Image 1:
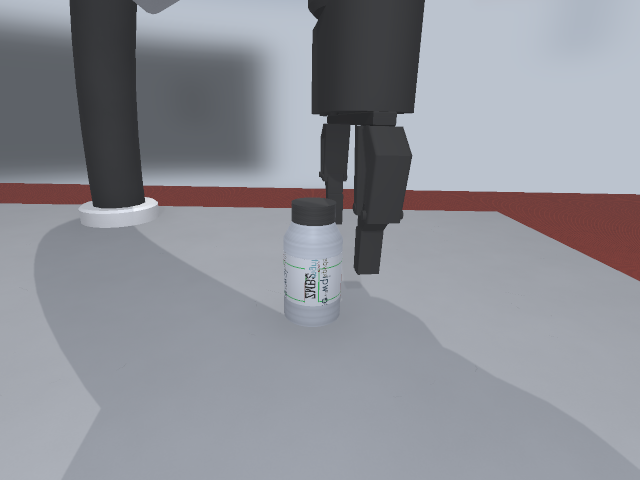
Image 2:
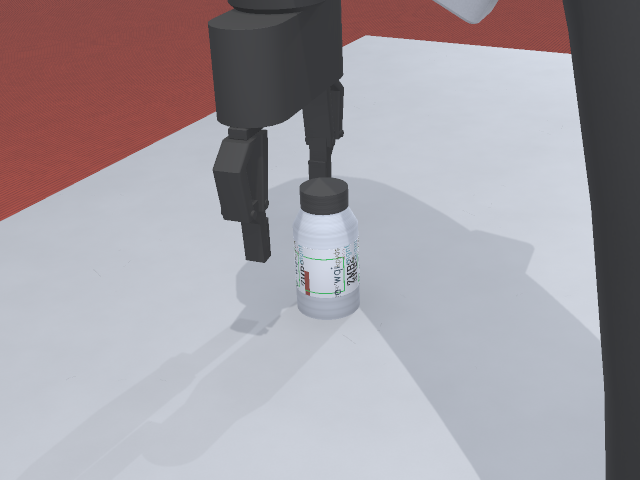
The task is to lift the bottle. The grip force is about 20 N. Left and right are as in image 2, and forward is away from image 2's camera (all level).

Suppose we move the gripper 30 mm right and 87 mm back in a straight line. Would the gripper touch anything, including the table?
Yes
